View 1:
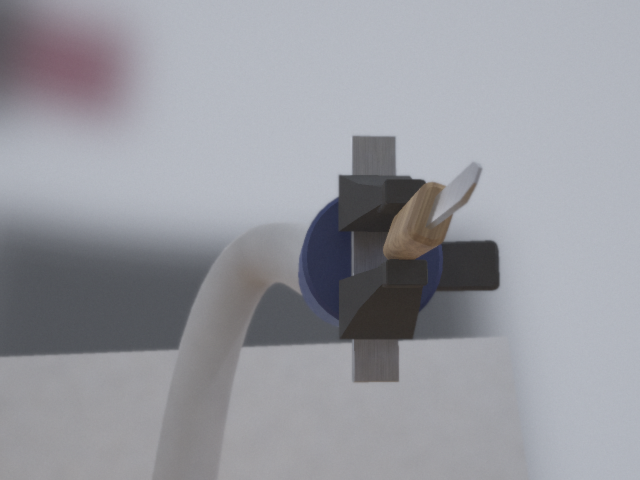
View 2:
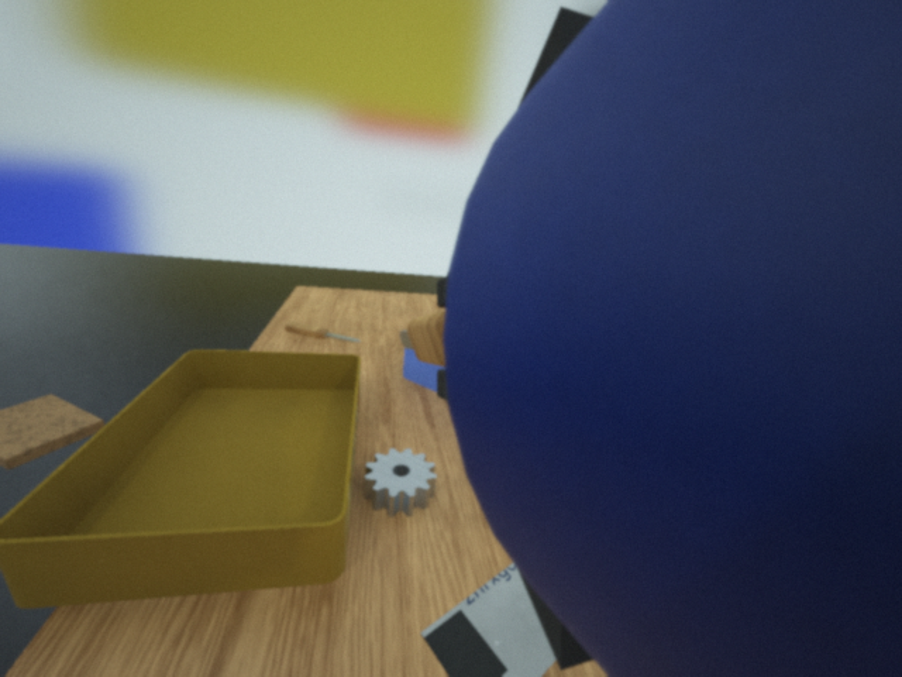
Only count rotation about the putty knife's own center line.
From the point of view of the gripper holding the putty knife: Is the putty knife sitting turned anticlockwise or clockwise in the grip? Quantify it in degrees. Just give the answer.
anticlockwise, 19.7 degrees
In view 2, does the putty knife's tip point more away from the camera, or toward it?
away
